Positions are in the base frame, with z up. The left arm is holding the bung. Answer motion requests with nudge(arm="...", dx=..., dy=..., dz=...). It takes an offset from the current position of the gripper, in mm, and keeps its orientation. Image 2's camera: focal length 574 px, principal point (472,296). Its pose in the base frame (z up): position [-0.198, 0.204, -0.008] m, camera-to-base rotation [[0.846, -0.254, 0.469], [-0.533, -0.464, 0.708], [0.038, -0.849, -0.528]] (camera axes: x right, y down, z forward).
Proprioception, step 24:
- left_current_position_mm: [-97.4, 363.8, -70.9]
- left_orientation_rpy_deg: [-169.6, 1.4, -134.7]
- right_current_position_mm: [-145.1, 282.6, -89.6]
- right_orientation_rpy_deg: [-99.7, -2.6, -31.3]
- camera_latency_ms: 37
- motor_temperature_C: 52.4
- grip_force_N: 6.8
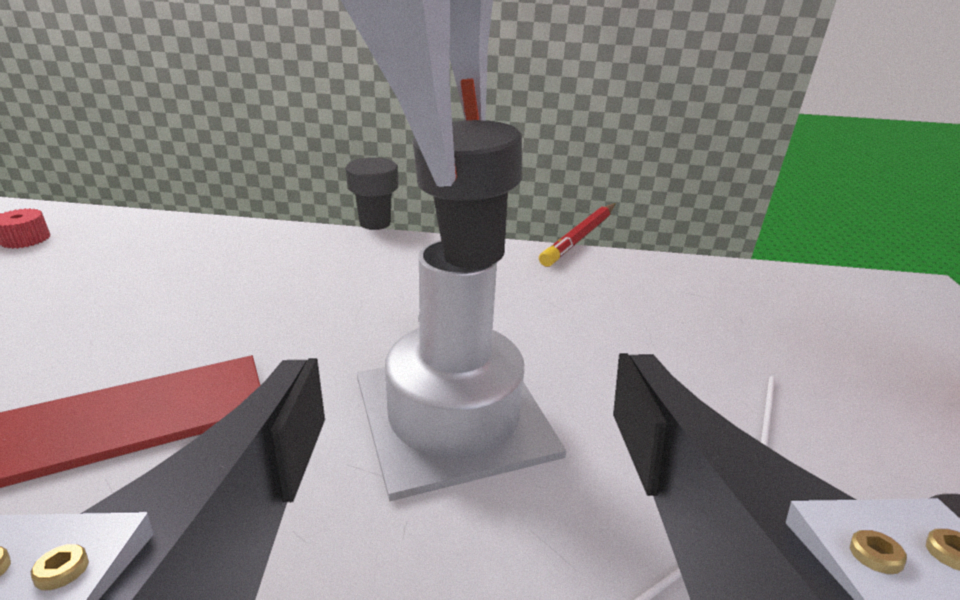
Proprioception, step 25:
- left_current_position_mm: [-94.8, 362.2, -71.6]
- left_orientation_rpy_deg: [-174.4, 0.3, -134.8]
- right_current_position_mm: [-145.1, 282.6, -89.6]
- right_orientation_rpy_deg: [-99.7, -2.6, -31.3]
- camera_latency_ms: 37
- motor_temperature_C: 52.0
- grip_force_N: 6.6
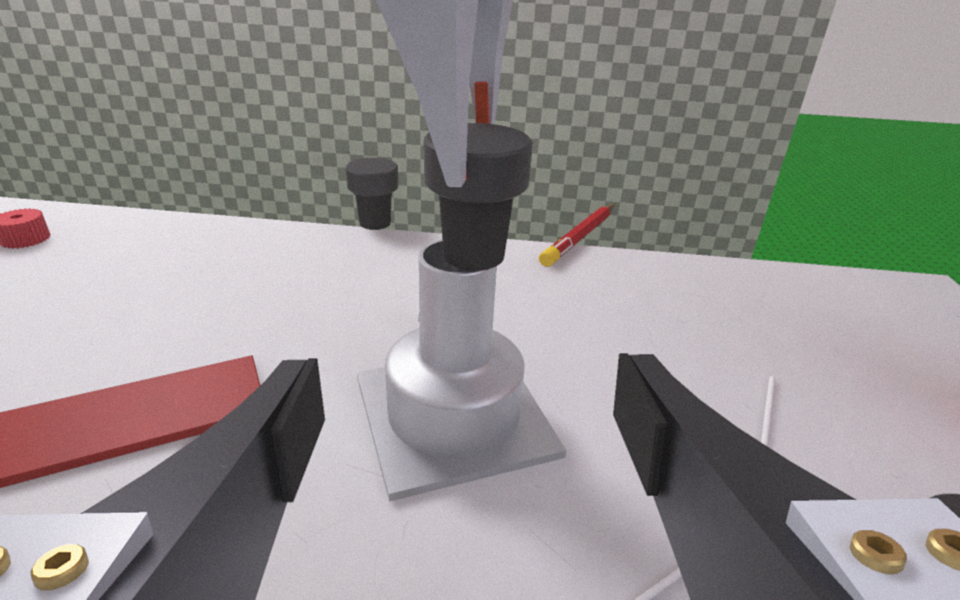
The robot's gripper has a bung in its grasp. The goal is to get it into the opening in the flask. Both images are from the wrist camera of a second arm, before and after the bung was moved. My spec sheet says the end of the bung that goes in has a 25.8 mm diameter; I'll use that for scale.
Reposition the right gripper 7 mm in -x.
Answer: nudge(arm="right", dx=-7.0, dy=0.0, dz=0.0)

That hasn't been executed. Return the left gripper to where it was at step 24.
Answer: nudge(arm="left", dx=-2.6, dy=1.6, dz=0.7)

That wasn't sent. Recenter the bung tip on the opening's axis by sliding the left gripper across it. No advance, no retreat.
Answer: nudge(arm="left", dx=-4.8, dy=3.4, dz=0.0)
